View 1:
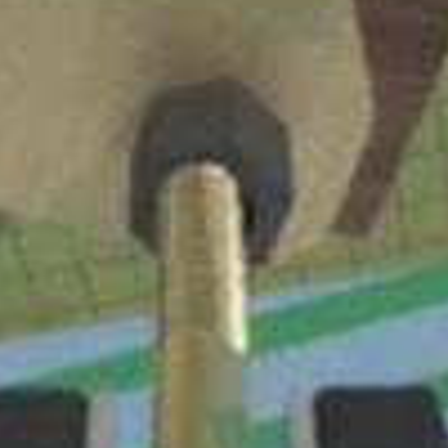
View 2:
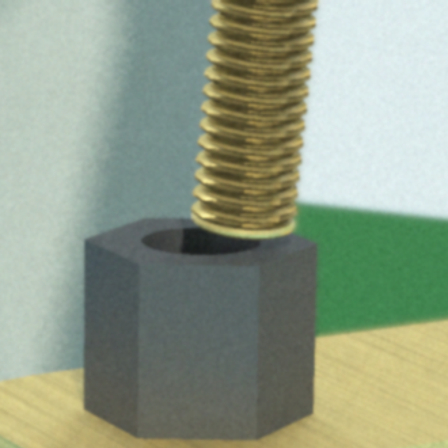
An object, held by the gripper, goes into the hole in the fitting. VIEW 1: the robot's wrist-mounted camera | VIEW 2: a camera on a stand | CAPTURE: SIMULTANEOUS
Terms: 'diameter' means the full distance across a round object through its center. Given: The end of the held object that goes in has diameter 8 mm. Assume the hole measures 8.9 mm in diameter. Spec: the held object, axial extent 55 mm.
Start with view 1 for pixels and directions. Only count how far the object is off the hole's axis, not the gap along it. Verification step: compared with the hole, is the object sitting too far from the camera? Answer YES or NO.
NO
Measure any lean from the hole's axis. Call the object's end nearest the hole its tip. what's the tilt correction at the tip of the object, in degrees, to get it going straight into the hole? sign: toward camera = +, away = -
+6.0°
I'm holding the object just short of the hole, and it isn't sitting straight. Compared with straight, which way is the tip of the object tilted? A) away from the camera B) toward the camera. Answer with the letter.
A
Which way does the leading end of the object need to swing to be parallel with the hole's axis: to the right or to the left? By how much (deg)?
0.2° left
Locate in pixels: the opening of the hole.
(211, 215)
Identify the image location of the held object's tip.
(200, 198)
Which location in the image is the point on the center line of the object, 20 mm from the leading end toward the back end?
(200, 309)
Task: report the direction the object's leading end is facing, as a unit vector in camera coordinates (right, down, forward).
[0.07, -0.49, 0.87]
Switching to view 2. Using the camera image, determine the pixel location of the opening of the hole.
(200, 241)
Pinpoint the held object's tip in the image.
(242, 224)
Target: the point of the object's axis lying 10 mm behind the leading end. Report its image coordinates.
(256, 92)
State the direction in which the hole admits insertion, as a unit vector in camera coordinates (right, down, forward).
[-0.01, 0.95, 0.31]
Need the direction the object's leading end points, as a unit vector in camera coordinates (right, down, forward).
[-0.09, 0.92, 0.37]
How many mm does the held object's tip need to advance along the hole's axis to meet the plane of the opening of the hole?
1.7 mm
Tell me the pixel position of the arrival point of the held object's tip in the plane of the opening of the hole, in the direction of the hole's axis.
(242, 246)
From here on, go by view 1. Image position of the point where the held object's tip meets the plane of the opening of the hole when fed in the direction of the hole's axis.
(200, 188)
